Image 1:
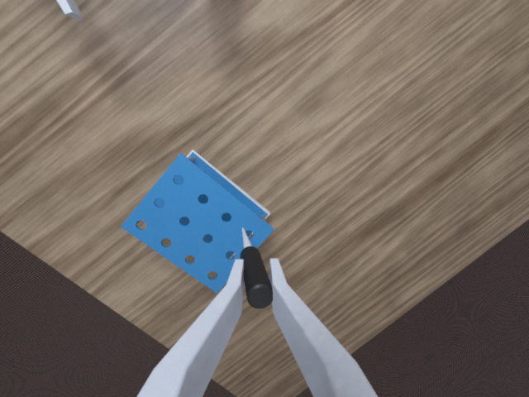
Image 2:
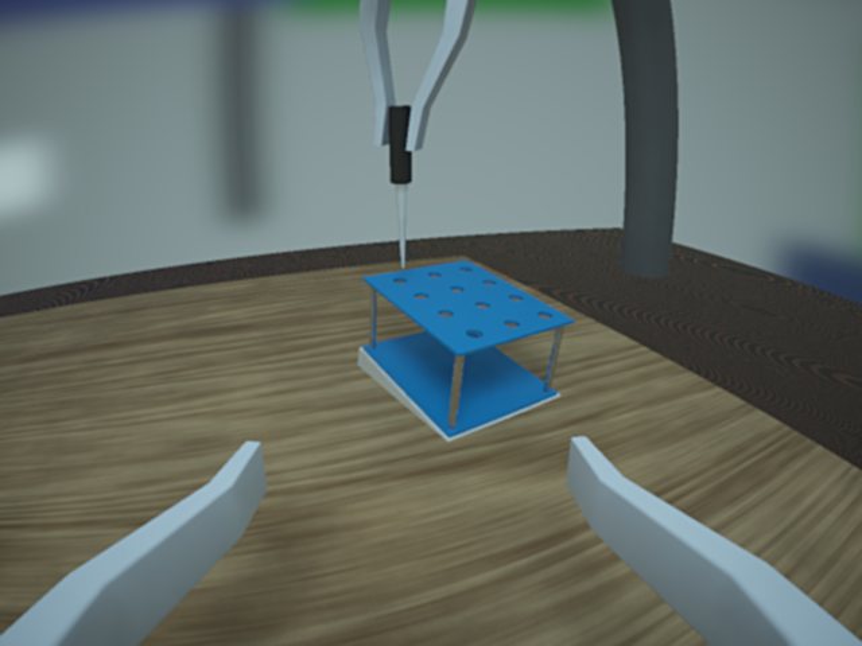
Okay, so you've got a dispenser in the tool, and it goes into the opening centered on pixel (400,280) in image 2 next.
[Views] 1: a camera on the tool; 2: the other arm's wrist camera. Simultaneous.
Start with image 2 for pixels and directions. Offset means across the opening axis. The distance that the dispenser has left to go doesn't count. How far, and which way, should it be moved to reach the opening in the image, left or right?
1 mm left
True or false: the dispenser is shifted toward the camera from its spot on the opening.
True
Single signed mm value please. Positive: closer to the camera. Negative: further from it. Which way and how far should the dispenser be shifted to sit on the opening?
-13
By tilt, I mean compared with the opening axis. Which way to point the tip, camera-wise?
Away from the camera.
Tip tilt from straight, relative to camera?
2° toward the camera.
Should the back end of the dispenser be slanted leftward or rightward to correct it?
It should be slanted rightward.
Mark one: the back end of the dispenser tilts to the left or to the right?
left
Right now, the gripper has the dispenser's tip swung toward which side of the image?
Right
